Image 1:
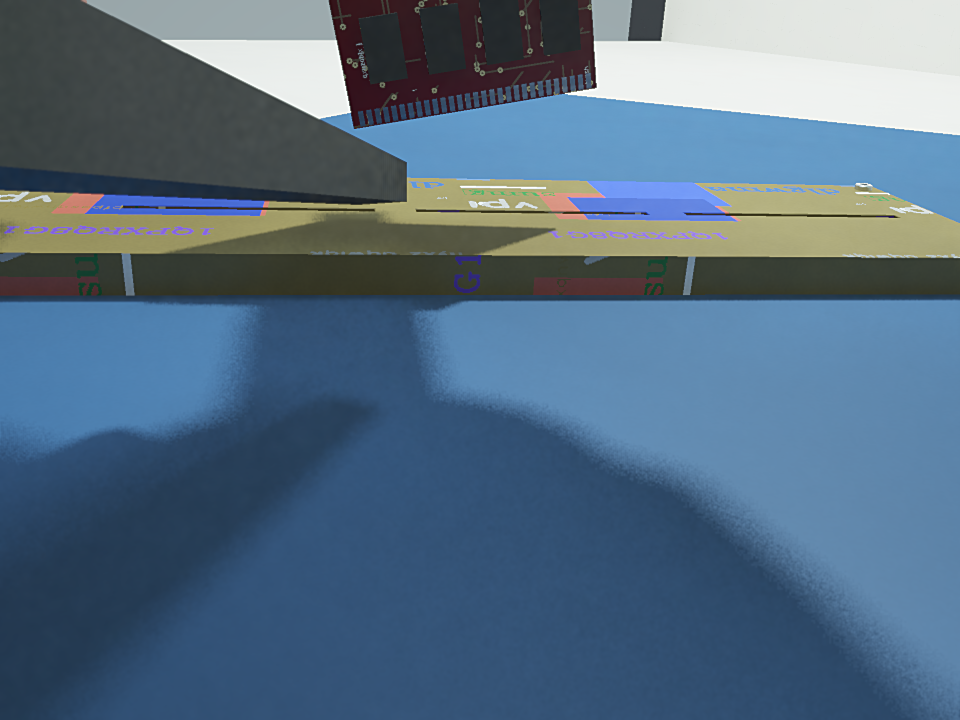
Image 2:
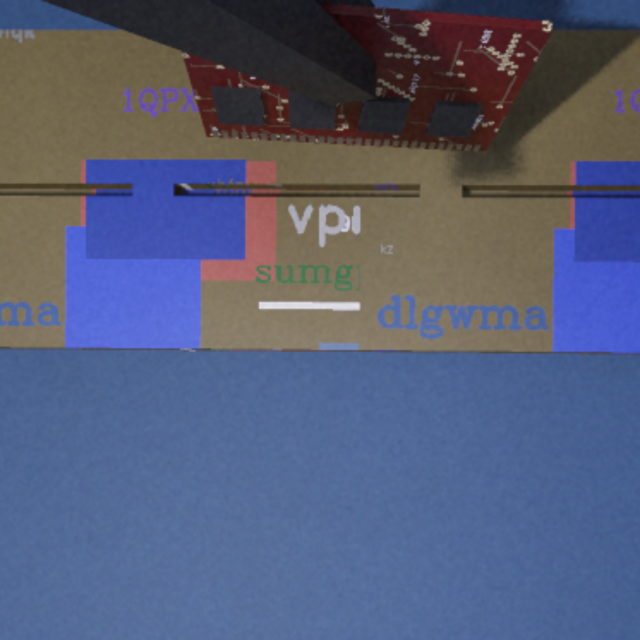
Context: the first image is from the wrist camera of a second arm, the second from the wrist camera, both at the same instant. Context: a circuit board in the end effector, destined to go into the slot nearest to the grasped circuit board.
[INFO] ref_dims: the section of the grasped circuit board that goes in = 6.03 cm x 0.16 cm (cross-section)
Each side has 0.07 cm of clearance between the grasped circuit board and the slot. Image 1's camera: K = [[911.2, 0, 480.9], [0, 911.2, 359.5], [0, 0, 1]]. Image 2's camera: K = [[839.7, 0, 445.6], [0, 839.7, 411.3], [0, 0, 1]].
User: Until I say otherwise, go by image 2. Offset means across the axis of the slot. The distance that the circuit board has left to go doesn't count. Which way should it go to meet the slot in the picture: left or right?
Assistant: Left

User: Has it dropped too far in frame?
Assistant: No

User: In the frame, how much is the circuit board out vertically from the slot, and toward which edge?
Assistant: 4 mm, toward the top edge

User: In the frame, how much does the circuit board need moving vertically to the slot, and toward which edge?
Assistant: 4 mm, toward the bottom edge

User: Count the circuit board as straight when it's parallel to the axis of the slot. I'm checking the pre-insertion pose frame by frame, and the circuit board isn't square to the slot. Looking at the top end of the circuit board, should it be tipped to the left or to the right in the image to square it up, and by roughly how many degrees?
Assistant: To the left, about 11°

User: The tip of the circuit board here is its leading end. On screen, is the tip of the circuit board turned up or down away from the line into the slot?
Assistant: down
